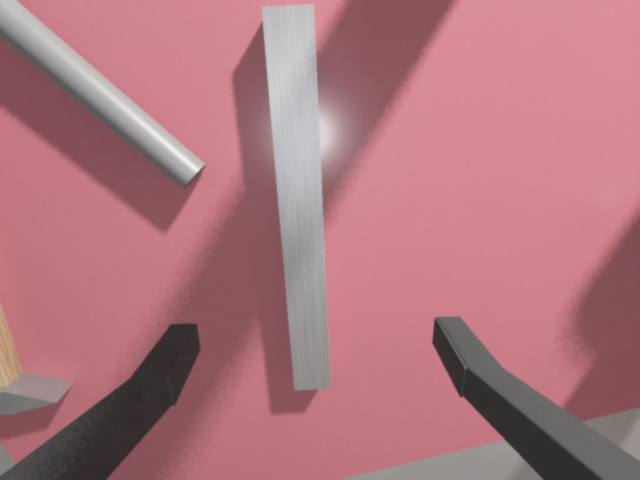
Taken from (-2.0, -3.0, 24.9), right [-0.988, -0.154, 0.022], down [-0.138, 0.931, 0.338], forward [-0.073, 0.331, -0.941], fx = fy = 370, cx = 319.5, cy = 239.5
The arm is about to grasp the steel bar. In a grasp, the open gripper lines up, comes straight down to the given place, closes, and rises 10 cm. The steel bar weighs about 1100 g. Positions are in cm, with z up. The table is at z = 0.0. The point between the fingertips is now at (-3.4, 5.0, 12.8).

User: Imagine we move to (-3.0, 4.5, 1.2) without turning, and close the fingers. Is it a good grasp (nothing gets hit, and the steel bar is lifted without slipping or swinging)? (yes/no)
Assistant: yes
